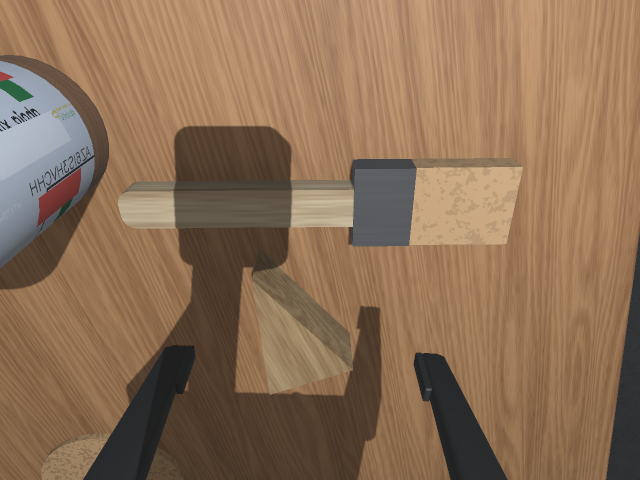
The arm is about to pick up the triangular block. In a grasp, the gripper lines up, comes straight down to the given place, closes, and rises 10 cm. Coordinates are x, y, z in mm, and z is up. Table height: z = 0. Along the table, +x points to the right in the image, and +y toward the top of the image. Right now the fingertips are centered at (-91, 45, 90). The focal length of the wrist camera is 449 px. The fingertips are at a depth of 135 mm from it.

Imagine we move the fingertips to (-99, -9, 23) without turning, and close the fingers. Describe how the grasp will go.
It's held firmly, and lifts cleanly.
